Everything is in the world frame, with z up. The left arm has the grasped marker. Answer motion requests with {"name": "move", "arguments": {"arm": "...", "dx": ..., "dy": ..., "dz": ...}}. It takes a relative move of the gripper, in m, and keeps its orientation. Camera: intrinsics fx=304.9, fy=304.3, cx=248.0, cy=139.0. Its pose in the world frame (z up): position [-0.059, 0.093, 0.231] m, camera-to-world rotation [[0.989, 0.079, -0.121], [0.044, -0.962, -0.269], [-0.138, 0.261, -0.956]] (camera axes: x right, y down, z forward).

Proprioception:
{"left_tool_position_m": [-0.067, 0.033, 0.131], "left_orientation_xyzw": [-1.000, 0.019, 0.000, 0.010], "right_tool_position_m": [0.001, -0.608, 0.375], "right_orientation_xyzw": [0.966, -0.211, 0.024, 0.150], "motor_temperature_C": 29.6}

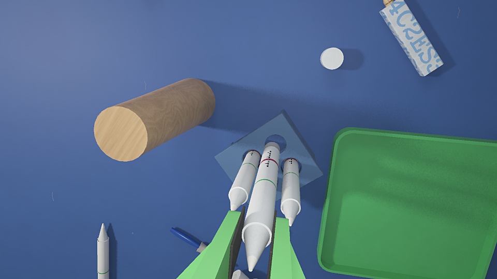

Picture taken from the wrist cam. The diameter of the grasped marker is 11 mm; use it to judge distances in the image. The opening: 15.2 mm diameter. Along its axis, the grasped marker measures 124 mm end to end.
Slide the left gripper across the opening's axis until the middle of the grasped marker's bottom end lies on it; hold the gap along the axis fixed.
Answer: {"name": "move", "arguments": {"arm": "left", "dx": 0.002, "dy": -0.001, "dz": 0.000}}

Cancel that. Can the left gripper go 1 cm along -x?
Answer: {"name": "move", "arguments": {"arm": "left", "dx": -0.010, "dy": 0.000, "dz": 0.000}}
